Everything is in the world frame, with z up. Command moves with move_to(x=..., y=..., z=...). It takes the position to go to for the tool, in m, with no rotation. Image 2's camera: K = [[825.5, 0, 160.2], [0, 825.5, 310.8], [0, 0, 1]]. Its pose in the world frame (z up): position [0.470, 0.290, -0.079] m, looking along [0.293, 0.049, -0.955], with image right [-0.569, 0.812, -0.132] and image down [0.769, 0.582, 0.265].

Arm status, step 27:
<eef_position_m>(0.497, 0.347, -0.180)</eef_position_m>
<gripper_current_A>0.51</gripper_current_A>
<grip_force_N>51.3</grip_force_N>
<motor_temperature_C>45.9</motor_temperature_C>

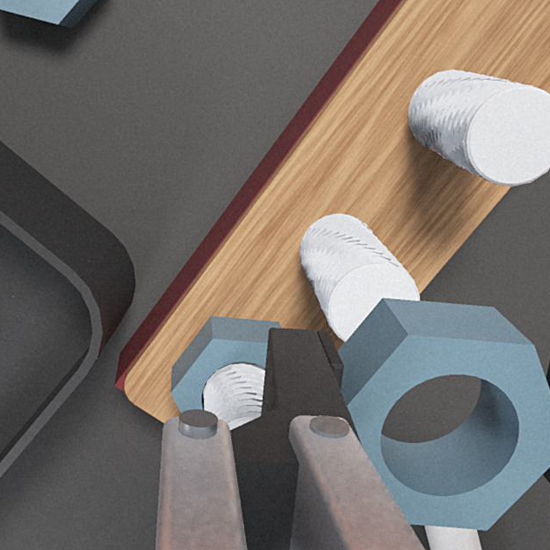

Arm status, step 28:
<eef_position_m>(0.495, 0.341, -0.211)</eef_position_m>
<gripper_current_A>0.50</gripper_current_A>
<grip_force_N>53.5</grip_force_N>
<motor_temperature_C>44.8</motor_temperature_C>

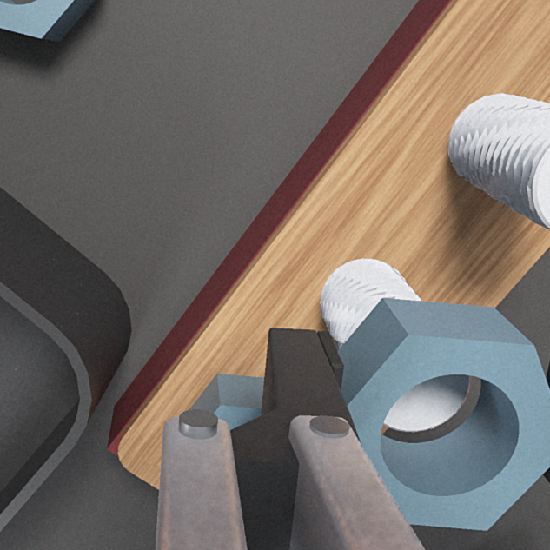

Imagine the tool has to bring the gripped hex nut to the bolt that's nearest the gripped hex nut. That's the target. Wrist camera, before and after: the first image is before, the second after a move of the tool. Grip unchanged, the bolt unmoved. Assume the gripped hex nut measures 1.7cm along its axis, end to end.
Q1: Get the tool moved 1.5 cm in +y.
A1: move_to(x=0.495, y=0.356, z=-0.211)
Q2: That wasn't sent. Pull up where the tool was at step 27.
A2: (0.497, 0.347, -0.180)
